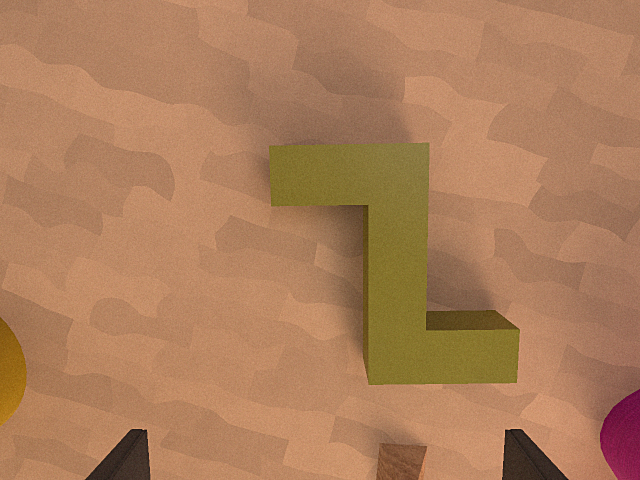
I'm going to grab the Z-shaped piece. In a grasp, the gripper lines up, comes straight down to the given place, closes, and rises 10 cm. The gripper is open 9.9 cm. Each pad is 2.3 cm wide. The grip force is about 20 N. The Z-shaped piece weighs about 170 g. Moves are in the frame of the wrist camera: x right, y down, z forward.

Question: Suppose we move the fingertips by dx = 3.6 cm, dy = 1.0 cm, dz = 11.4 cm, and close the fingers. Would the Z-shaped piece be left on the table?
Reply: Yes.

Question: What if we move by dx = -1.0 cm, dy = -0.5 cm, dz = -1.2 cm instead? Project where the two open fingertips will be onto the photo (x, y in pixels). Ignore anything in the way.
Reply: (92, 473) and (484, 473)

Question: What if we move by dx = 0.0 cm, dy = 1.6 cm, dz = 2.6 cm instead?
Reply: (180, 473) and (469, 473)

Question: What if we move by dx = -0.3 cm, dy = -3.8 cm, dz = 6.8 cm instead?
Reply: (204, 298) and (428, 297)

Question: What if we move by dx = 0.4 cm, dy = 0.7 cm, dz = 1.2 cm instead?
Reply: (177, 468) and (498, 468)
